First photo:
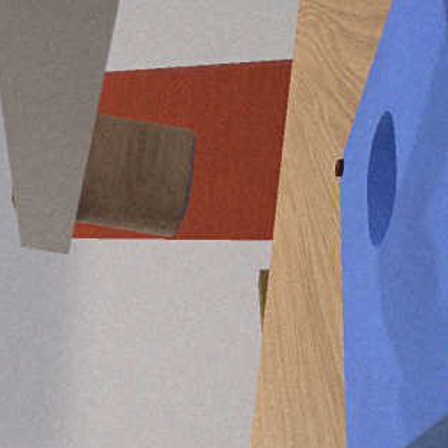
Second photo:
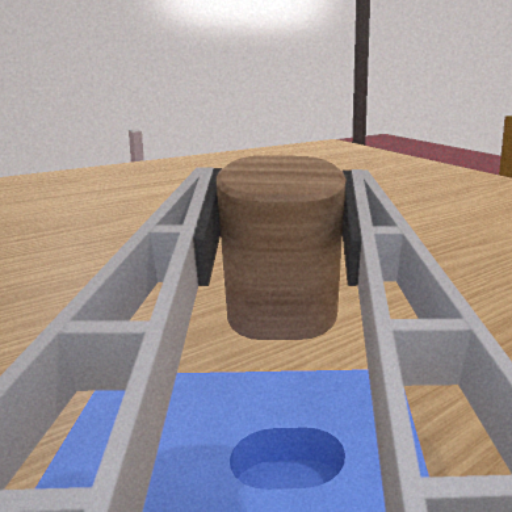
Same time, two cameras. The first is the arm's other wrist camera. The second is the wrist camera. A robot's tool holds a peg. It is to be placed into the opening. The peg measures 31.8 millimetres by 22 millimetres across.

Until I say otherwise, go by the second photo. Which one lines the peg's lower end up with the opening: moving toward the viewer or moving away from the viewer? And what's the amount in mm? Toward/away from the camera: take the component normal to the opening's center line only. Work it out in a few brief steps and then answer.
The second photo: leading end at (282, 314), opening at (288, 456)
The first photo: leading end at (184, 184), opening at (380, 179)
Let g be the gap along the axis, d the offset away from the second photo's camera, and s the offset to the right in the second photo
s ≈ -1.3 mm
In the second photo it looks 37.1 mm out along the axis: 0.76 g + 0.65 d = 37.1
In the first photo it looks 48.2 mm out along the axis: 0.98 g + 0.16 d + 0.14 s = 48.2
Solving: g = 49.5 mm, d = -0.8 mm
Final answer: Away, 0.8 mm
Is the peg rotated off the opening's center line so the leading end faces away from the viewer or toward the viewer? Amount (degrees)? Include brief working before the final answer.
If it were straight, the peg would be seen about 62° from end-on
It's seen about 47° from end-on
Its rear end leans 62 - 47 = 15° toward the viewer, so its leading end points away from the viewer
Final answer: Away, 15°
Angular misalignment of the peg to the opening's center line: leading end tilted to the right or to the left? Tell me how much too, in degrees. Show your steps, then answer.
Leading end at (282, 314)
30 mm back along its center line: (282, 229)
If it were straight, that would be at (282, 216)
The difference has a component of 0.1 px to the left
At about 3.74 px/mm, that's 0.1 / 3.74 = 0.0 mm
Its rear end leans asin(0.0 / 30) = 0° that way
Final answer: 0°
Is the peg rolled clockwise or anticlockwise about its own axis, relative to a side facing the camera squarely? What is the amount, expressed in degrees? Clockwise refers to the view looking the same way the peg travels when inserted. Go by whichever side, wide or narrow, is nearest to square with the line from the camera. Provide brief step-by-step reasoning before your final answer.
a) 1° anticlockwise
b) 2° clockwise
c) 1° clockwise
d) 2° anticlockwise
Across its leading end, its midline runs from (232, 315) to (332, 314)
Square to the camera, that would run from (232, 316) to (332, 313)
So it's rolled about 2° clockwise
Final answer: b
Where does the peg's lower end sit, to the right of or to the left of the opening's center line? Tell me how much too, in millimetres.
Left, 1.3 mm
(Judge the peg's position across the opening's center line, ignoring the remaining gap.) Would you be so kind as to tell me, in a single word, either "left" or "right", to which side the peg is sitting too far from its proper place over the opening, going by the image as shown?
left
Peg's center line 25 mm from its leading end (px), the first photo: (97, 169)
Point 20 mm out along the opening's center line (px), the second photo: (287, 401)
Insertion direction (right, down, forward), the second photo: [-0.02, 0.97, 0.26]
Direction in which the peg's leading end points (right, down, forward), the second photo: [-0.05, 0.86, 0.51]
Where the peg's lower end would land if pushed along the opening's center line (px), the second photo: (283, 458)
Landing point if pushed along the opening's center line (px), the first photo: (381, 181)
